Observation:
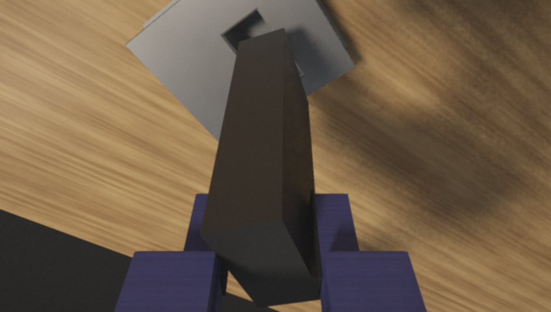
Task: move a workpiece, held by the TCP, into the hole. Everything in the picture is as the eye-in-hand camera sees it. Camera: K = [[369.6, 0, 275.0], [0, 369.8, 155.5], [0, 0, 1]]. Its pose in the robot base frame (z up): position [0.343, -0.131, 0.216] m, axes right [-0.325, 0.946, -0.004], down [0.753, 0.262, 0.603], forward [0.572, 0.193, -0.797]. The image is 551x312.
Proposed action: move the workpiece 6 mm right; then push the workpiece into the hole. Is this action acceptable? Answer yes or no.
No. That move goes the wrong way. Swing the workpiece's tail end 5.9 degrees to the near side, pivoting on its tip. Turn it 16.5 degrees counterclockwise, as seen from its tail end. Shift the workpiece 6 mm left. Then slide it straight in.
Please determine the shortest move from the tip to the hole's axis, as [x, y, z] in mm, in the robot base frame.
[2.1, -5.8, 0.0]
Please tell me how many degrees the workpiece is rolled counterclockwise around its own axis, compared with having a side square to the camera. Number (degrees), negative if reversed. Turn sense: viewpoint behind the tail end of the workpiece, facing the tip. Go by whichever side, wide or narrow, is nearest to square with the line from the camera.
20.4
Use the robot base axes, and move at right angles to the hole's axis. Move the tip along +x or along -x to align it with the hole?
+x
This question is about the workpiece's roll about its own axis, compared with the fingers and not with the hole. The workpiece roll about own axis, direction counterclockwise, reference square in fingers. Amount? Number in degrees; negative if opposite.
18.5
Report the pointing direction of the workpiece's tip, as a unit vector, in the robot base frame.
[-0.10, -0.02, -0.99]
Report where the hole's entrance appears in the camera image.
(264, 56)
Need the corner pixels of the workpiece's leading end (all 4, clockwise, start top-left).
(239, 41), (283, 27), (308, 102), (269, 112)
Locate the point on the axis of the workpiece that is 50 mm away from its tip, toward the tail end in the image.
(273, 144)
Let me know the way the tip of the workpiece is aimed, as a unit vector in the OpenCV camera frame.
[0.02, -0.68, 0.73]
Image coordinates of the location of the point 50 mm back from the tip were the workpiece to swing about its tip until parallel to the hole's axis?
(275, 133)
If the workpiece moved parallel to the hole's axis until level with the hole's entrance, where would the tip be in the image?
(276, 55)
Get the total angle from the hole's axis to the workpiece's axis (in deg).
6.0 degrees
